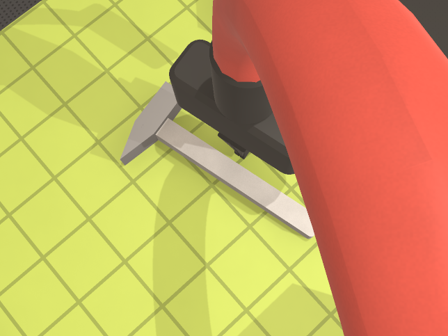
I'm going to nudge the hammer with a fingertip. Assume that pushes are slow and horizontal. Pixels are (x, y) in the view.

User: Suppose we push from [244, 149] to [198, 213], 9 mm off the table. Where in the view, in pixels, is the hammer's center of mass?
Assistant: [164, 126]

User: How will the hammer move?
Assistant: It slides, and turns clockwise by about 40° (seen from above).
